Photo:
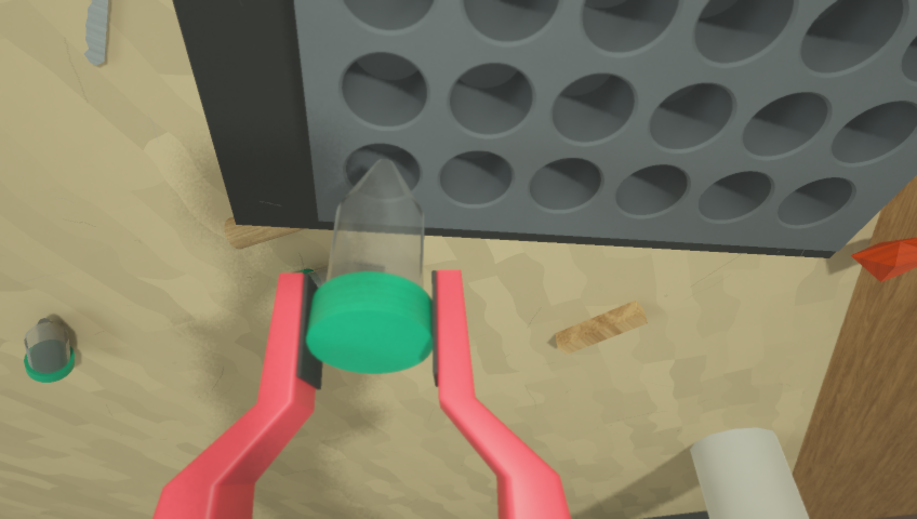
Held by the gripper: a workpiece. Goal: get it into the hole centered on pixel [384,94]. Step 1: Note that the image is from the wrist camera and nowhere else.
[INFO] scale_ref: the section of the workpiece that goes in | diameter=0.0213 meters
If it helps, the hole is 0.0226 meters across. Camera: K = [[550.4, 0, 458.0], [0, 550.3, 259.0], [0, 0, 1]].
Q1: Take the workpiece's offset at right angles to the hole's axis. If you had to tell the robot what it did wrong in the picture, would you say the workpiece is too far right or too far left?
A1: I'd say it's too far right.
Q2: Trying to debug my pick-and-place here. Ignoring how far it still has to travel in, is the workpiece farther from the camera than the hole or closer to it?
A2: Farther
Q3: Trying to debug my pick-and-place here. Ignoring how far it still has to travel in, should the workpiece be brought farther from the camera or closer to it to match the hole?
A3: Closer
